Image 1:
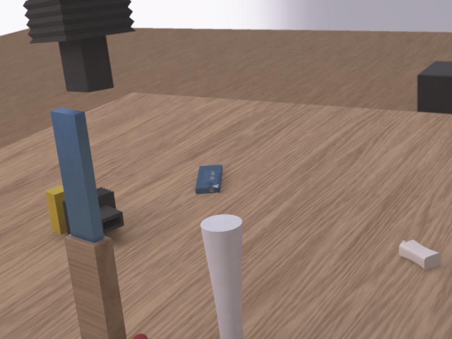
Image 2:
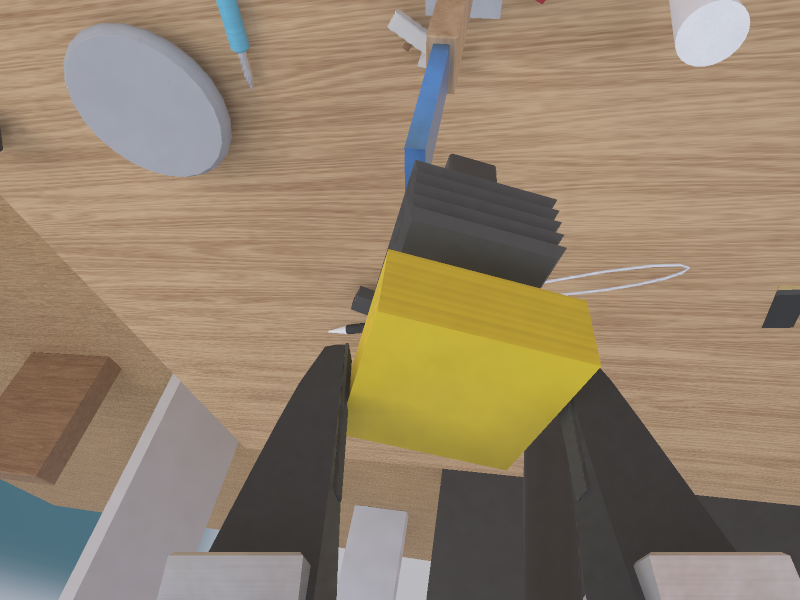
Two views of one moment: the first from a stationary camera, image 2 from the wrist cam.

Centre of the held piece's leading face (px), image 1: (89, 89)
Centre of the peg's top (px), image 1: (67, 111)
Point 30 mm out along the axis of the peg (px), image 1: (55, 40)
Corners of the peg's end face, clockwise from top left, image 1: (50, 111), (60, 107), (84, 111), (74, 115)
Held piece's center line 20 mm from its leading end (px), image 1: (82, 42)
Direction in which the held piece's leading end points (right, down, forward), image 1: [0.12, 0.97, 0.22]
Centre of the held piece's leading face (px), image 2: (459, 194)
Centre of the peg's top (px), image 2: (414, 172)
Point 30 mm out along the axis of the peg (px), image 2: (395, 250)
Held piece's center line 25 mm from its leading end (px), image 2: (457, 255)
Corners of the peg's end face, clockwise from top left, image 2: (404, 147), (425, 149), (424, 195), (405, 193)
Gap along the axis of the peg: 6.4 mm
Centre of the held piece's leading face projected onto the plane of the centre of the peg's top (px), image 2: (461, 179)
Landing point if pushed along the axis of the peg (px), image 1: (92, 103)

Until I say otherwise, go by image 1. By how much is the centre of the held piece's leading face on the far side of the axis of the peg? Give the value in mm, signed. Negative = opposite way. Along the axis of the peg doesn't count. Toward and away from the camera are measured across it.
7.3

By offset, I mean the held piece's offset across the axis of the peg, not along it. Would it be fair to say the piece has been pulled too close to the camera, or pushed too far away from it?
pushed

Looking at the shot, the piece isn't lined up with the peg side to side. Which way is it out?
Right

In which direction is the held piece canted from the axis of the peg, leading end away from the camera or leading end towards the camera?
Towards

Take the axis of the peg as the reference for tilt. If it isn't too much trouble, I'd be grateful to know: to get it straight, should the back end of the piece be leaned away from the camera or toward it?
Toward

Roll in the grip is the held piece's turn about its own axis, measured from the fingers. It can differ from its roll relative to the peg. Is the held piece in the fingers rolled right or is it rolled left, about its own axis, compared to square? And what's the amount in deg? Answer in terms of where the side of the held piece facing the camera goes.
Left, 15.6°

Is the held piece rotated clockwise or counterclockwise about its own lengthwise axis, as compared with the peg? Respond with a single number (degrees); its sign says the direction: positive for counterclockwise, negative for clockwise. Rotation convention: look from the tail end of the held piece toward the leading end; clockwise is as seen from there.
-14.8

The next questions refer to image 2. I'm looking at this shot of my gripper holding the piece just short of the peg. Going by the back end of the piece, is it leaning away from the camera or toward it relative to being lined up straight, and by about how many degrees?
Toward the camera, 6.9°

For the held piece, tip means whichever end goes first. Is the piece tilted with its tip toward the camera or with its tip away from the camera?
It's tilted 6.9° with its tip away from the camera.
